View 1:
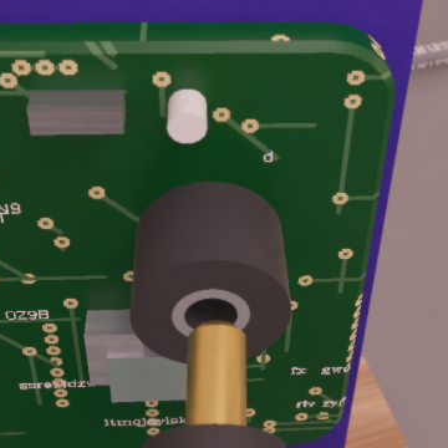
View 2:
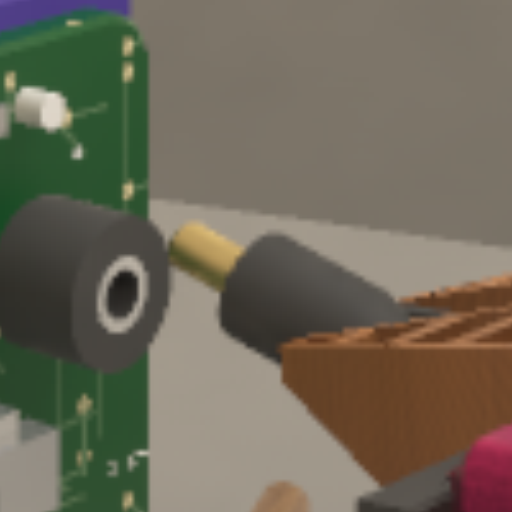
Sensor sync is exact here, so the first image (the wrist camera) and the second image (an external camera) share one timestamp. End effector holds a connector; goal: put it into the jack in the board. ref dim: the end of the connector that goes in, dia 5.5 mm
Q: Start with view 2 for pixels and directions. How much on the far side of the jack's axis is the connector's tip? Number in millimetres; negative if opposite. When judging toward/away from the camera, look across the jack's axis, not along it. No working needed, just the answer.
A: -3
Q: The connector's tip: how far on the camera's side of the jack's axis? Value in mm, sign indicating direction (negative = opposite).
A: 3
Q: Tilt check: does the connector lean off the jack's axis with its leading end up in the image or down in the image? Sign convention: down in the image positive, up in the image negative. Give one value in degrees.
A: -12
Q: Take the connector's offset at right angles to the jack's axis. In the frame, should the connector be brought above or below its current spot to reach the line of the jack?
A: Below
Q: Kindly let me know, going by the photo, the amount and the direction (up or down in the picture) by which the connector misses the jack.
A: Up, 7 mm
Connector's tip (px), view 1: (217, 329)
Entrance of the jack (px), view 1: (211, 315)
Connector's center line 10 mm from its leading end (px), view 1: (215, 437)
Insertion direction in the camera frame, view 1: [-0.06, -0.57, 0.82]
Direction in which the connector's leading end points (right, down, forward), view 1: [-0.01, -0.73, 0.68]
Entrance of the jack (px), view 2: (122, 294)
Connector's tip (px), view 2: (180, 241)
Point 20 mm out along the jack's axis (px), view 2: (266, 336)
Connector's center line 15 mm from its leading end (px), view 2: (285, 301)
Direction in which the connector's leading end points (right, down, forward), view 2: [-0.67, -0.31, 0.68]
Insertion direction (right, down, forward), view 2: [-0.71, -0.09, 0.70]
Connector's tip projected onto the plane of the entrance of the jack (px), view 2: (124, 226)
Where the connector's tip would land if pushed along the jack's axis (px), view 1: (215, 266)
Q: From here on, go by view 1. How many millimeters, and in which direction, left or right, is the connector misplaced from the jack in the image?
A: 1 mm, right
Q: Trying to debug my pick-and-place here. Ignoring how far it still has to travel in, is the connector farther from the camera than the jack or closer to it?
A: Closer
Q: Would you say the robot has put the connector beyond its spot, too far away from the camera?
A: No
